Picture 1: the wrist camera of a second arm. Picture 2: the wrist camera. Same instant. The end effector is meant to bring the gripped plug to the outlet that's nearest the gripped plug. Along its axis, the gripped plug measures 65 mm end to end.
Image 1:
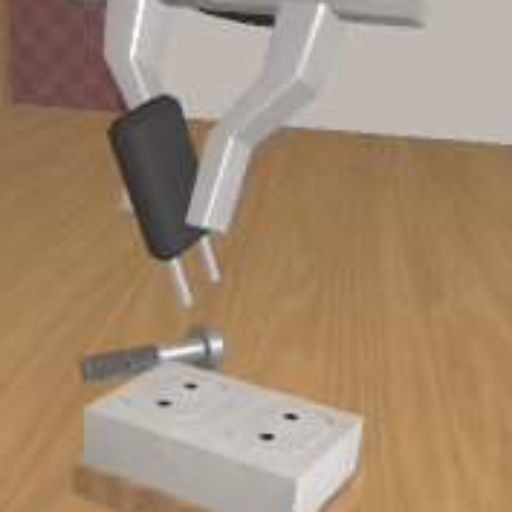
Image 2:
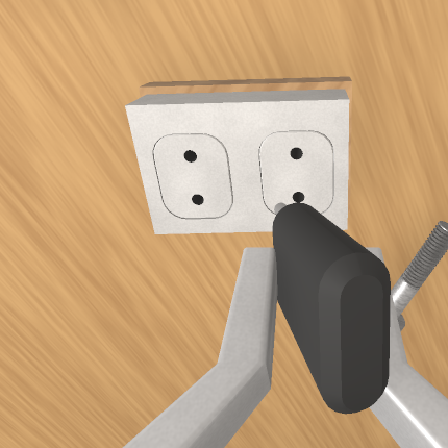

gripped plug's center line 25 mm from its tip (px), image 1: [179, 226]
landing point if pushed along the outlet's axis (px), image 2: [288, 189]
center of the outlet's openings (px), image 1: [177, 394]
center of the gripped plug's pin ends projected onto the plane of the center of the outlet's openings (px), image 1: [194, 392]

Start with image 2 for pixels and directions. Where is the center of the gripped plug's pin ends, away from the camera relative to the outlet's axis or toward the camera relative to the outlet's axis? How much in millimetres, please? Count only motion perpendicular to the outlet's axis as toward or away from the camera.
6.4 mm away

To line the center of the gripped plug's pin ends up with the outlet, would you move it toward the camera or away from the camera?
toward
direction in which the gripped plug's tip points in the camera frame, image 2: [-0.28, -0.22, 0.93]
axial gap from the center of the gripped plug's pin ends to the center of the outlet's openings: 38.8 mm
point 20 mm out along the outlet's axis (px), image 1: [180, 344]
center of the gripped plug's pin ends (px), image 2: [282, 237]

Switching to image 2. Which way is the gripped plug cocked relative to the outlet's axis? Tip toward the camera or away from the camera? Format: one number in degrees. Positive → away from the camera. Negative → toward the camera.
15.0
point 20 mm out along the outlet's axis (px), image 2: [295, 196]
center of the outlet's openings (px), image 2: [297, 175]

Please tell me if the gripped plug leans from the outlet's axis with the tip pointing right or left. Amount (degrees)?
14.8° left
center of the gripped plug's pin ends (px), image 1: [201, 292]
